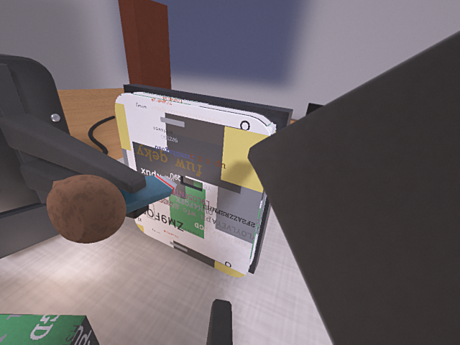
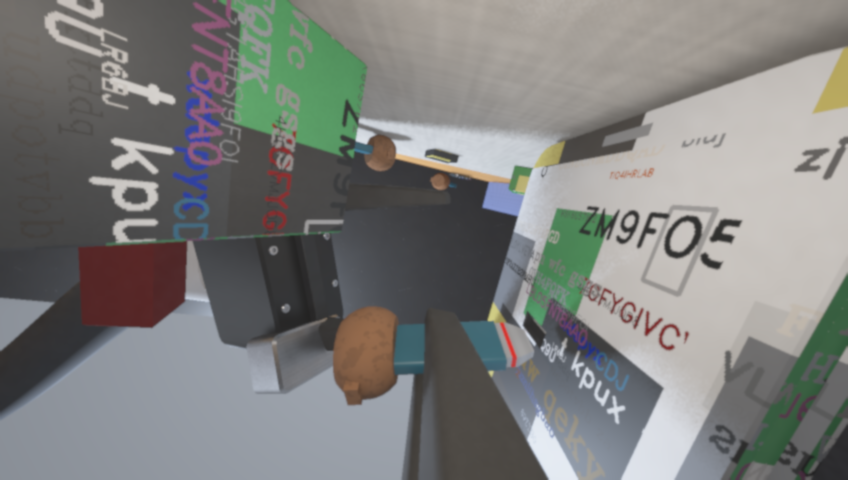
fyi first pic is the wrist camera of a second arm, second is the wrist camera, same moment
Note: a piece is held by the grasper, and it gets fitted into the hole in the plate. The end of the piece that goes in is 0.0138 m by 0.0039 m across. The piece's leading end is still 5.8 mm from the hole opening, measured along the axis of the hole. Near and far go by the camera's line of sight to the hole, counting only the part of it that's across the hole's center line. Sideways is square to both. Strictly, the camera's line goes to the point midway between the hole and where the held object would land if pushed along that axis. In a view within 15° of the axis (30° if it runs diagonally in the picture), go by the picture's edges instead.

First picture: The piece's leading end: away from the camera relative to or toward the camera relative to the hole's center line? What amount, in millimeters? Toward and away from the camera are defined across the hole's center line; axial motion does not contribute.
7.2 mm away
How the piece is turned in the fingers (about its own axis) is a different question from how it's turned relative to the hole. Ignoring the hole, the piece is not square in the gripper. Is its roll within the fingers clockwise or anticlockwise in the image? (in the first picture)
Clockwise
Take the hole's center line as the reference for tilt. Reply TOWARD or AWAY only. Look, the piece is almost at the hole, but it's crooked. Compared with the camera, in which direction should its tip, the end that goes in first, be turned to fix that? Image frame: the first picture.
TOWARD
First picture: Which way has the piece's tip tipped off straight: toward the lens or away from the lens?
Away from the lens, by 11°.
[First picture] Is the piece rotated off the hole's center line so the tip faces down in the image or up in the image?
Down
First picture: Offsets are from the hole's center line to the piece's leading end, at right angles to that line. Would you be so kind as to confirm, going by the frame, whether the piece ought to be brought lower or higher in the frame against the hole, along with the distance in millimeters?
Lower, 7.6 mm
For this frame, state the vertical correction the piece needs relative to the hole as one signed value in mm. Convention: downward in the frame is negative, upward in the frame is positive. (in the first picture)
-7.6 mm
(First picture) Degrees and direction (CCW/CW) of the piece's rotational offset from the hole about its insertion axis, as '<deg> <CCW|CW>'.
16 CW
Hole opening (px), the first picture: [191, 183]
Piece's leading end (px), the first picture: [171, 182]
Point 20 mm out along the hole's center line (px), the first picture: [169, 200]
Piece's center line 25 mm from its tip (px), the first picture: [137, 192]
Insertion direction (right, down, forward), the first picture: [0.42, -0.40, 0.81]
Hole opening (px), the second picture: [533, 328]
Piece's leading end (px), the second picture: [528, 342]
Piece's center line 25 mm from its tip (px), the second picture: [446, 346]
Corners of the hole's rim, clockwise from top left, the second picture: [527, 312], [545, 332], [540, 347], [523, 324]
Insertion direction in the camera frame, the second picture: [0.98, 0.21, 0.05]
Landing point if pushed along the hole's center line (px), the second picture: [546, 346]
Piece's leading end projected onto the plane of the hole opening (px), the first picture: [177, 178]
